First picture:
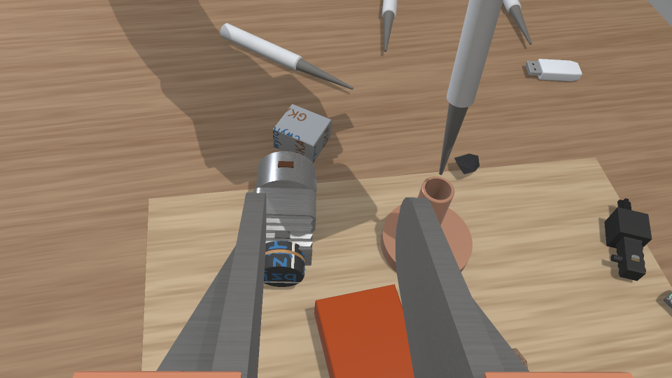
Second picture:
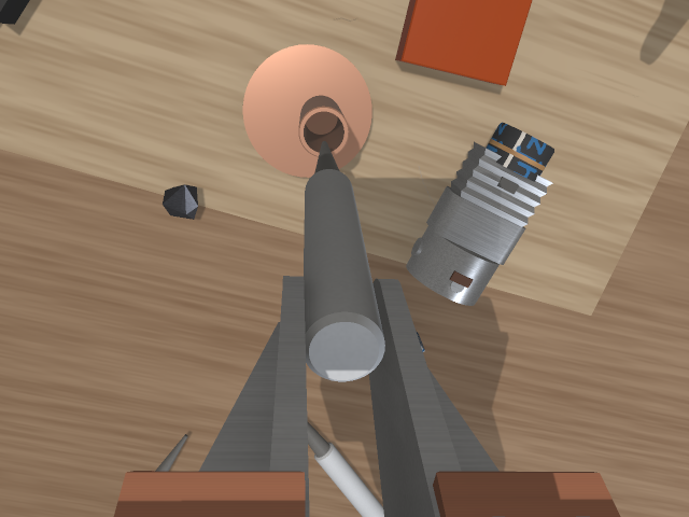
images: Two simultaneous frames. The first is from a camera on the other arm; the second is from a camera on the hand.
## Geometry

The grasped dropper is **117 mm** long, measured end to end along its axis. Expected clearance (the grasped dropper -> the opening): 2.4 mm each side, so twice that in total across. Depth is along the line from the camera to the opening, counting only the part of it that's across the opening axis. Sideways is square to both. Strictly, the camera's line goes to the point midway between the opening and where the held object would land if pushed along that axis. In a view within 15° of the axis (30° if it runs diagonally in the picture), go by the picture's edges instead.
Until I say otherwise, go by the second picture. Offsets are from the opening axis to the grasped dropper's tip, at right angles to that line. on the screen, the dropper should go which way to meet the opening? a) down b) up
b
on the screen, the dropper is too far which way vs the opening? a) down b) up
a
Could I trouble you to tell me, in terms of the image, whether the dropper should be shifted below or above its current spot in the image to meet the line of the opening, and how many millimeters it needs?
Above, 2 mm
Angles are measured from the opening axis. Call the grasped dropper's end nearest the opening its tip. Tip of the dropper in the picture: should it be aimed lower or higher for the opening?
lower
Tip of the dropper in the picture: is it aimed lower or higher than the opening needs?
higher
